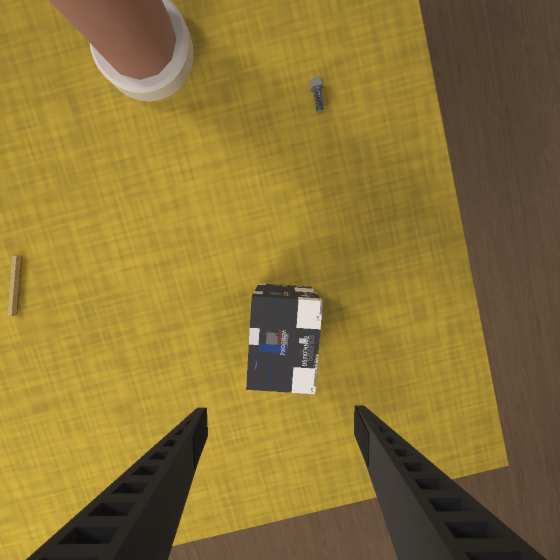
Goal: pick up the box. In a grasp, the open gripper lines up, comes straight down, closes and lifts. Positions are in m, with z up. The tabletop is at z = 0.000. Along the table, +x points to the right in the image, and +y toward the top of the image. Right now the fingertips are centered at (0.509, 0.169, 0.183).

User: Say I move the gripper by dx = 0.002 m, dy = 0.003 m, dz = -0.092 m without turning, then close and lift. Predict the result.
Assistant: The fingers miss it, and close on air.

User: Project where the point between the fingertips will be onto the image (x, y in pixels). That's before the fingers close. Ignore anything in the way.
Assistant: (282, 349)

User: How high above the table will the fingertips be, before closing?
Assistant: 0.091 m

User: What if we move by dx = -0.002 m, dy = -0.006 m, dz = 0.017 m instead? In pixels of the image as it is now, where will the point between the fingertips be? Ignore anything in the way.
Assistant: (276, 456)

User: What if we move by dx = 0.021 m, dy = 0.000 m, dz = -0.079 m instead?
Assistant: (309, 359)

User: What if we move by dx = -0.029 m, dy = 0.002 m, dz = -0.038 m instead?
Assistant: (231, 382)

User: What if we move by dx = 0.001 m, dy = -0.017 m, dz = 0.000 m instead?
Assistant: (283, 454)

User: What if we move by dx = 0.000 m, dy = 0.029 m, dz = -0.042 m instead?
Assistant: (280, 335)

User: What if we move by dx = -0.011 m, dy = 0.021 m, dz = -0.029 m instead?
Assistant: (259, 356)

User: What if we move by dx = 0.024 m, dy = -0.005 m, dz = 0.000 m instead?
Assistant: (332, 430)

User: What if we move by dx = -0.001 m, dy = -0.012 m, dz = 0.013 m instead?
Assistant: (277, 464)
